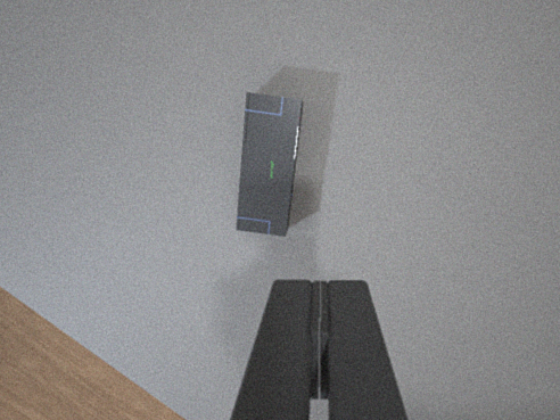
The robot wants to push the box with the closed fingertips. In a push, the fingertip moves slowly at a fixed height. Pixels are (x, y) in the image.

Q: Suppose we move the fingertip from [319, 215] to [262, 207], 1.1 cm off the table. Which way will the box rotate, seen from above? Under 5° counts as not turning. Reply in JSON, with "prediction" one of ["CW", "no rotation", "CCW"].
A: {"prediction": "CW"}
